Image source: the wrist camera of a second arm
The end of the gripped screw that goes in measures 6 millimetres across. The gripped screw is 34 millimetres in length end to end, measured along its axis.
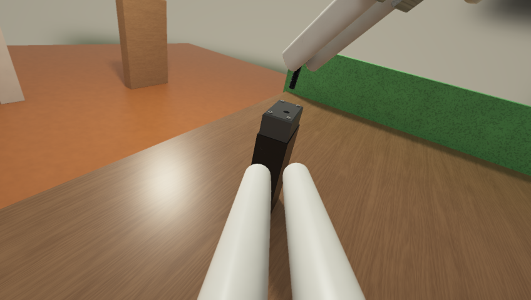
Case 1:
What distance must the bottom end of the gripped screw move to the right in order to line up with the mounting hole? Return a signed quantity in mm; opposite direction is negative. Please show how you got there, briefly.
Leading end at (291, 88), mounting hole at (286, 112)
Gap along the axis ≈ 23.7 mm
Pushed straight in, it lands at (285, 111)
Its miss has a component of 1.0 px to the left
Scale that way ≈ 1.02 px/mm
Offset = 1.0 / 1.02 = 1.0 mm
Answer: 1.0
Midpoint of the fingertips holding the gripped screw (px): (298, 62)
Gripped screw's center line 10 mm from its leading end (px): (294, 77)
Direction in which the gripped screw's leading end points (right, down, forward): [-0.25, 0.79, 0.56]
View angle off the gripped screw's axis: 72°
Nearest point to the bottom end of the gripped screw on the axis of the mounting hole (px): (292, 88)
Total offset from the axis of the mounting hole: 1.2 mm
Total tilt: 5°
